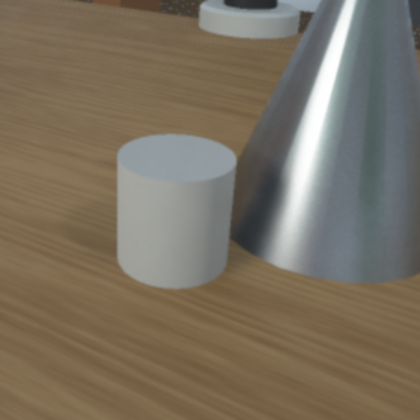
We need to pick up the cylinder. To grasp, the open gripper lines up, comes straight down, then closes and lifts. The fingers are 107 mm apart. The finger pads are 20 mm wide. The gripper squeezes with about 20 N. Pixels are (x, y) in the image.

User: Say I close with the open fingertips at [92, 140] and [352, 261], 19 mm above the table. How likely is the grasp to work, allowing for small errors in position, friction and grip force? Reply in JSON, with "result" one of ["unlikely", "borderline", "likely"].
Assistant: {"result": "likely"}
